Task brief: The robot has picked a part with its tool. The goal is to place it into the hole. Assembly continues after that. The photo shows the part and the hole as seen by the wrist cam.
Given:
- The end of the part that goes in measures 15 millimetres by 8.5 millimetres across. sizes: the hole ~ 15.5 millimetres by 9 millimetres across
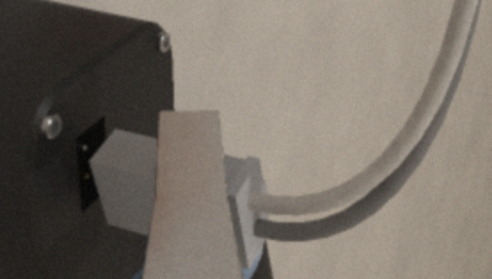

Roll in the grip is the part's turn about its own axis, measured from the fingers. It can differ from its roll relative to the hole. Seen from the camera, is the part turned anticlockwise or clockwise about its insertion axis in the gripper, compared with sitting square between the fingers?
Anticlockwise

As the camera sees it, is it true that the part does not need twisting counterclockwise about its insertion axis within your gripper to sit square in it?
Yes

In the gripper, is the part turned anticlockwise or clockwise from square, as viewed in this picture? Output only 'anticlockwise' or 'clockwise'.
anticlockwise

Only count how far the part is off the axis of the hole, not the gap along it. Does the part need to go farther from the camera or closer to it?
Farther from the camera, by 1.3 mm.

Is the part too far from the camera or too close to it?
Too close to the camera, by 1.3 mm.

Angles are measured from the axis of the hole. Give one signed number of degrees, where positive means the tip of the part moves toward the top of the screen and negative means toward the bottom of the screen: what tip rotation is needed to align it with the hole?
2

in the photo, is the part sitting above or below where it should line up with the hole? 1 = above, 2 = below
2

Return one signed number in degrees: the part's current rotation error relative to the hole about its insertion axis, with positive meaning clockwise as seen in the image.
-13

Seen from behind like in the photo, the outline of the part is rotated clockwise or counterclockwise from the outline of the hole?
counterclockwise
